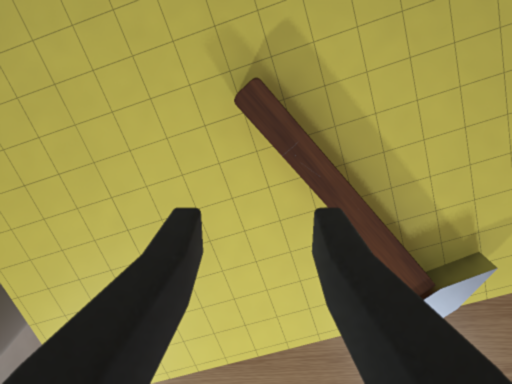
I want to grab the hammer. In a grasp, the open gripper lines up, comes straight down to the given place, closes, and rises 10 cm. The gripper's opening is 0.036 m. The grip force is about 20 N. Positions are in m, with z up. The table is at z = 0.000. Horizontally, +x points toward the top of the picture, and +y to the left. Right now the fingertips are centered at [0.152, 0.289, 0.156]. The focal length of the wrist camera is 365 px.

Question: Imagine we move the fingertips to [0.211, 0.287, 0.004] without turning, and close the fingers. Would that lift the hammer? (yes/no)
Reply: no

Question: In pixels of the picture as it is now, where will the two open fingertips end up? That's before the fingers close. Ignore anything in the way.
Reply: [234, 47] and [288, 47]

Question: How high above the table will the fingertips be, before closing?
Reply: 0.004 m
